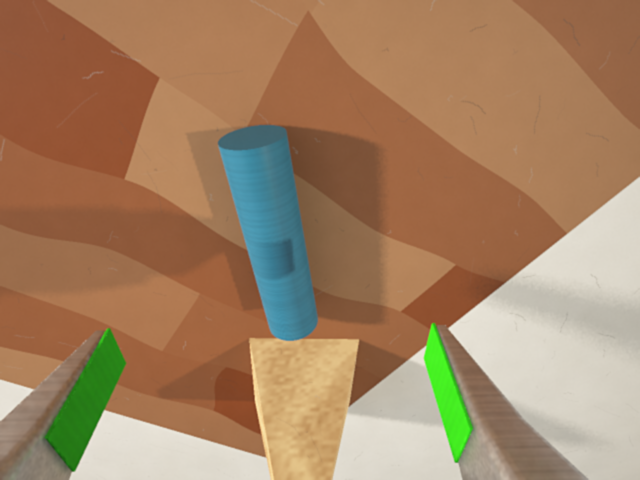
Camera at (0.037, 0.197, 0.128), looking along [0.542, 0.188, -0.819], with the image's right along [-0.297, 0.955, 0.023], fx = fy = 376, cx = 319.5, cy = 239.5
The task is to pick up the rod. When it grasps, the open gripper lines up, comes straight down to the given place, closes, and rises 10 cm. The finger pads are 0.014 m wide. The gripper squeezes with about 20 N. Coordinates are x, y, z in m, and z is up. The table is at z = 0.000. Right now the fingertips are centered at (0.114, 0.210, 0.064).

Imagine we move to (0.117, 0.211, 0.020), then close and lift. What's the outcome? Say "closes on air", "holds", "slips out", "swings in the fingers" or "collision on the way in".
slips out

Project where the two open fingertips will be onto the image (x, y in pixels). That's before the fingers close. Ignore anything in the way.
(172, 250) and (393, 248)

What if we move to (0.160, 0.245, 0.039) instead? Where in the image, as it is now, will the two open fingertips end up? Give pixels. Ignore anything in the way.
(237, 385) and (437, 382)

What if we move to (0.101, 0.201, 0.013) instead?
(153, 197) and (383, 195)

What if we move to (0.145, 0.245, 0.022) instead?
(252, 326) and (444, 323)

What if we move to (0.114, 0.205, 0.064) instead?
(98, 343) and (409, 338)
